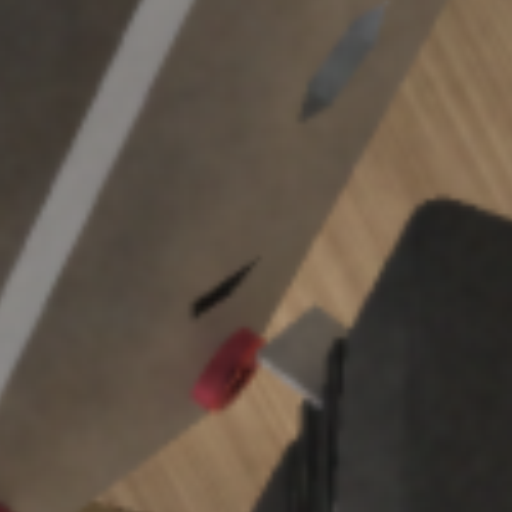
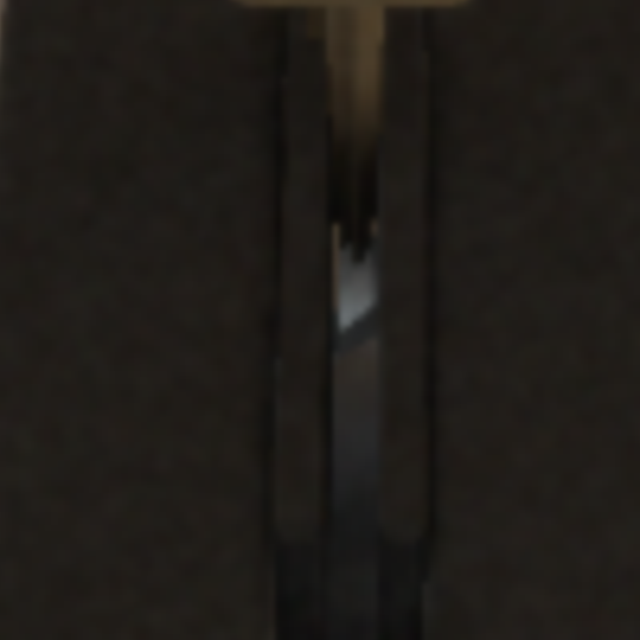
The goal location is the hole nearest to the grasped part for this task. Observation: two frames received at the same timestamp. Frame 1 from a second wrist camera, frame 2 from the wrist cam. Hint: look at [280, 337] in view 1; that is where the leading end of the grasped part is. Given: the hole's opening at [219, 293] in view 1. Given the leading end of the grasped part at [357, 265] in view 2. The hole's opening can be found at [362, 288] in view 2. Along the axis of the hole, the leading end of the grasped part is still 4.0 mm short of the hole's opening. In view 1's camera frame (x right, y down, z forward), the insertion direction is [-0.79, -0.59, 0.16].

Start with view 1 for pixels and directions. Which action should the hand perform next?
Roll the grasped part 6° clockwise, as seen from its tail end. Then push it straight in.
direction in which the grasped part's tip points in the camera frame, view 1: [-0.79, -0.59, 0.16]
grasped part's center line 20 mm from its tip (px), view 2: [355, 114]
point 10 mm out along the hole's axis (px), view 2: [362, 220]
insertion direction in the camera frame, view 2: [0.07, 0.31, 0.95]
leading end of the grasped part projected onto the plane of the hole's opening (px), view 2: [357, 291]
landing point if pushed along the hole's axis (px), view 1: [219, 291]
